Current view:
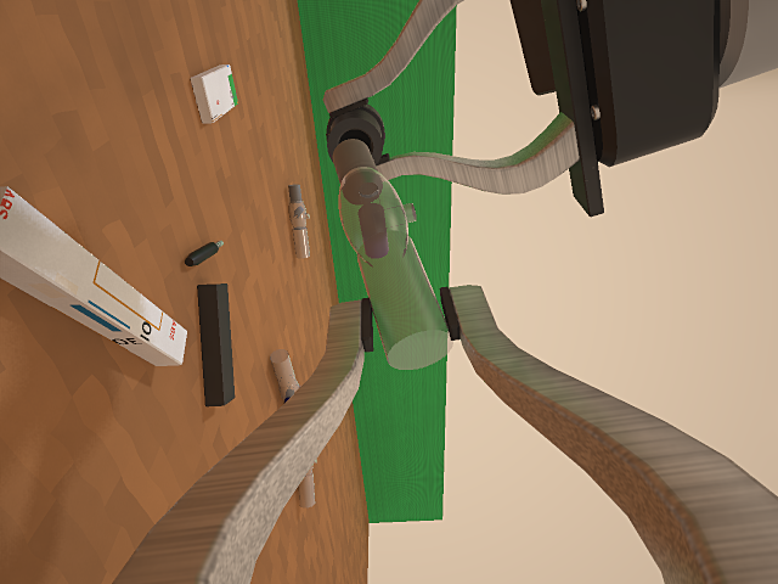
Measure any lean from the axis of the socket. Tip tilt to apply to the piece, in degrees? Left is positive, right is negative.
-12.0°

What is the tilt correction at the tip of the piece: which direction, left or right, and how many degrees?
Right, 12.0°

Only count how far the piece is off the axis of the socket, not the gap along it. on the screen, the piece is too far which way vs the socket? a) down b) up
b

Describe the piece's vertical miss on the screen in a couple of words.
Too far up

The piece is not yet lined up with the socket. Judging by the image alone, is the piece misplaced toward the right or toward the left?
Toward the left

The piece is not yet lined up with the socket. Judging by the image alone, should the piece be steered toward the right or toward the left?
Toward the right

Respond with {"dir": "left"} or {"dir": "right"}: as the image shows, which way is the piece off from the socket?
{"dir": "left"}

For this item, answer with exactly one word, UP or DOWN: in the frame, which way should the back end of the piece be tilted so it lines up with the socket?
UP

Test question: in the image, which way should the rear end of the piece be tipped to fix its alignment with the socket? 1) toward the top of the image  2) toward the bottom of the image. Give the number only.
1

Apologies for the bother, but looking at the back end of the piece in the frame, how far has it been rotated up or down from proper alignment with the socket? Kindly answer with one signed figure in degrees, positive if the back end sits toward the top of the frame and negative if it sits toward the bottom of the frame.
-17.1°
